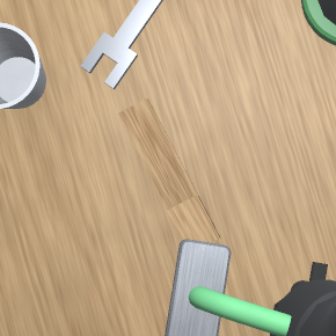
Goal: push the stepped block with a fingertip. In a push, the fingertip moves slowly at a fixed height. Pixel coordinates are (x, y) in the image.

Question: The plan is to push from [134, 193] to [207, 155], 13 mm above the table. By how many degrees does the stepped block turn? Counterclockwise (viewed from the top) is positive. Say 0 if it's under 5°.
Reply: -50
